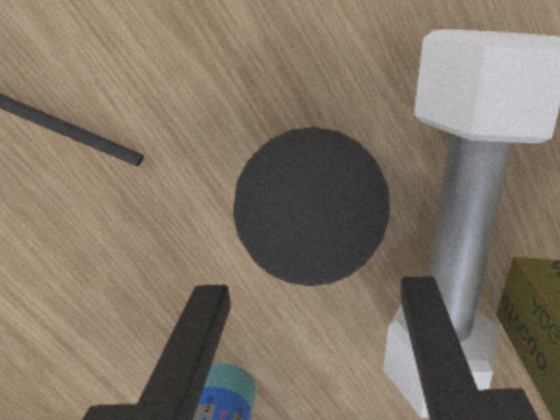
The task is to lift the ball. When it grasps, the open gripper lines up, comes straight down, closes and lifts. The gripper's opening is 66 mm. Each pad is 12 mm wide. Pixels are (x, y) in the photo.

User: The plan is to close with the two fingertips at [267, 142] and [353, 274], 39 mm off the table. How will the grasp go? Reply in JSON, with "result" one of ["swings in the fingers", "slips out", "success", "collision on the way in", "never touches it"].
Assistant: {"result": "success"}
